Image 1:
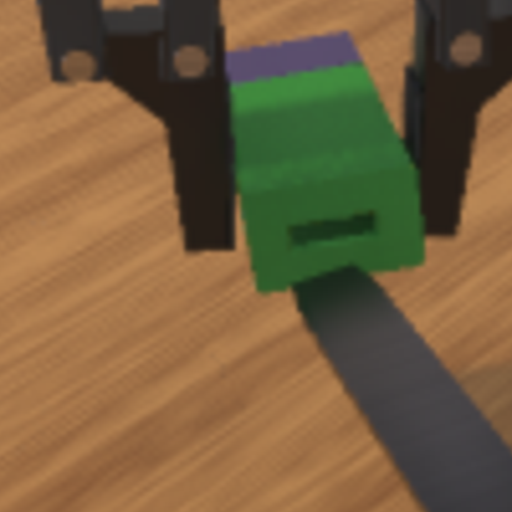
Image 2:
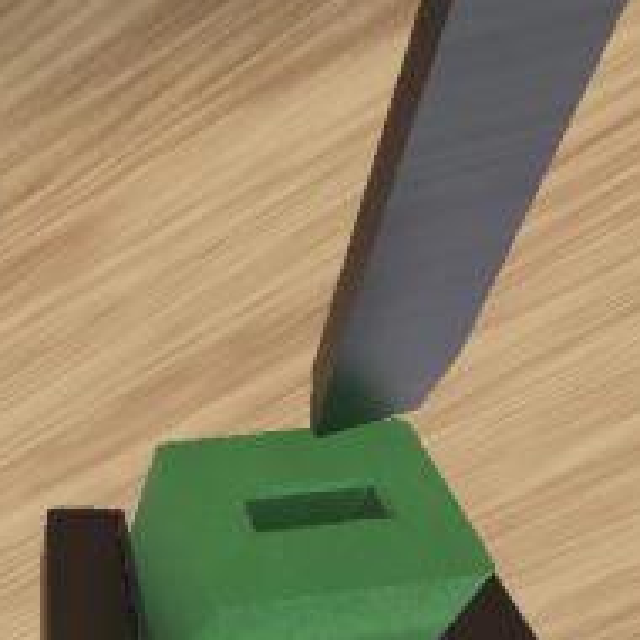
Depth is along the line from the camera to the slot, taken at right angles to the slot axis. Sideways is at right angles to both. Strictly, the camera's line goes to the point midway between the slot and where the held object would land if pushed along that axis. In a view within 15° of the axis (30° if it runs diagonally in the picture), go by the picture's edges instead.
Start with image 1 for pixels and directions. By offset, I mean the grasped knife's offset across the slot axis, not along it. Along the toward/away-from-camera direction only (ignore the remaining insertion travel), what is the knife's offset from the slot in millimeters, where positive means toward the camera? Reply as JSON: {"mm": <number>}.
{"mm": -3}
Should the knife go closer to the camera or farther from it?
Closer
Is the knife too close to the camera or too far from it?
Too far
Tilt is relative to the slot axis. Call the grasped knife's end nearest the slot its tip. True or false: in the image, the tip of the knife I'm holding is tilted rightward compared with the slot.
False
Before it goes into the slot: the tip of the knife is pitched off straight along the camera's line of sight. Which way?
Away from the lens
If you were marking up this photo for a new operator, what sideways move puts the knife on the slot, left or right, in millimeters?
Right, 4 mm
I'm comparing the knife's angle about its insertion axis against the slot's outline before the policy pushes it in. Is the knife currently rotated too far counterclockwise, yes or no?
Yes.
